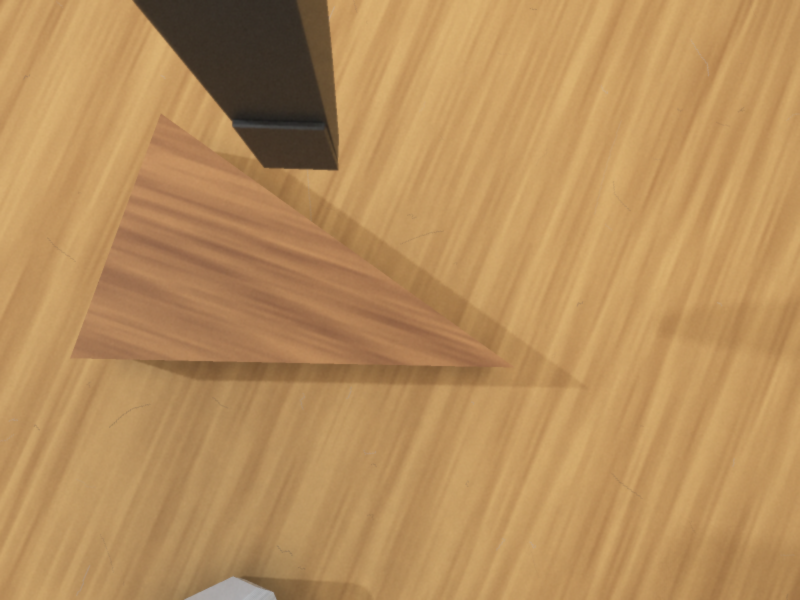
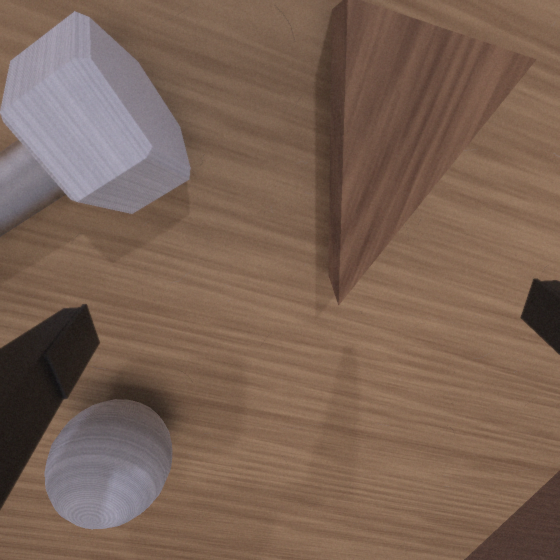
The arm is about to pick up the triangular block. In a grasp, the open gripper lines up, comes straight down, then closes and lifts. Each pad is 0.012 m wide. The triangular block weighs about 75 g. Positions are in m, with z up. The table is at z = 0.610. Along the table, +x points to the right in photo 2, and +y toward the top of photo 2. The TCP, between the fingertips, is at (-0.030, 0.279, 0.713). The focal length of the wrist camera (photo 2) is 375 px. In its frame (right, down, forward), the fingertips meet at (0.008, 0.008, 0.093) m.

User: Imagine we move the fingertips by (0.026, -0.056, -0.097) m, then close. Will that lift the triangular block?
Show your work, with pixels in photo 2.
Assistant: Open fingertips: (236, 301) and (430, 290)
Their height above the table: 0.006 m
Way in: clear.
Between the pads: nothing. They close 0.004 m to the side of it.
Answer: No.

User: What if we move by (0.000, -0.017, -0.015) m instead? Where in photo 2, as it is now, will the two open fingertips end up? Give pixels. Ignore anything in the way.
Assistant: (126, 340) and (476, 320)

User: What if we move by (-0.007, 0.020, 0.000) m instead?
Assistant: (38, 249) and (523, 223)
